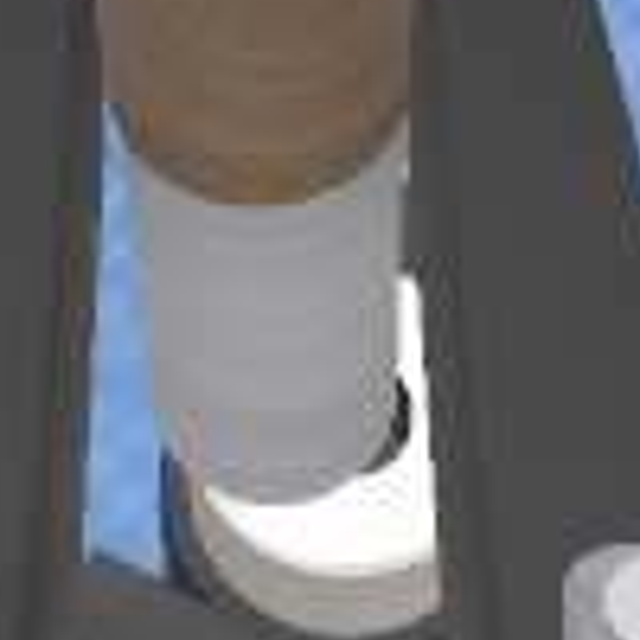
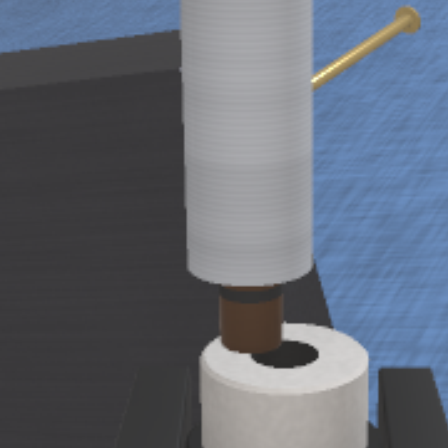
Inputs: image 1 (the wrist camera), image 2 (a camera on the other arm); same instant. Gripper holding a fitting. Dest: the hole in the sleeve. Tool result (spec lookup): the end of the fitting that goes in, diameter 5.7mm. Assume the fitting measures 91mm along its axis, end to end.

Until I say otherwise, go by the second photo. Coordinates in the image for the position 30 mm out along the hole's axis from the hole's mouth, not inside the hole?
(284, 20)
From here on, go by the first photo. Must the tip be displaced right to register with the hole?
Yes
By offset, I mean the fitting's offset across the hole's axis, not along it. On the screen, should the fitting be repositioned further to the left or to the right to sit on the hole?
It should be repositioned further to the right.
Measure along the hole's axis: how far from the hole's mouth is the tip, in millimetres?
0.2 mm
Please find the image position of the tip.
(277, 448)
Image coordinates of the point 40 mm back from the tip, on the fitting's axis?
(257, 51)
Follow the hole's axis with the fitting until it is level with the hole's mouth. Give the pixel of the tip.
(277, 449)
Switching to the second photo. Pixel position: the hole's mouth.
(284, 353)
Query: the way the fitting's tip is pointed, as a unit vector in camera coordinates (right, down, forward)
[0.01, 0.95, 0.32]
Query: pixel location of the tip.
(251, 342)
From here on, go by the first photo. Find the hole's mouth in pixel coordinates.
(347, 414)
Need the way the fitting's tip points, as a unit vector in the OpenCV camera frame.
[0.03, 0.60, 0.80]
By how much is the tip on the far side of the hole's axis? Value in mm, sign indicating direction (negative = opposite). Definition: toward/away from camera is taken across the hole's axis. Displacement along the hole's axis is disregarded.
-1.8
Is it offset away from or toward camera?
Toward
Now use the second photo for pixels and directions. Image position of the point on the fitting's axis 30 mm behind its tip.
(246, 11)
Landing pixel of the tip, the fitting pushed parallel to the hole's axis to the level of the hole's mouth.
(251, 344)
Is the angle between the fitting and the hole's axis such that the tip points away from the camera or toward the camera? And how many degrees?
Toward, 1 degree
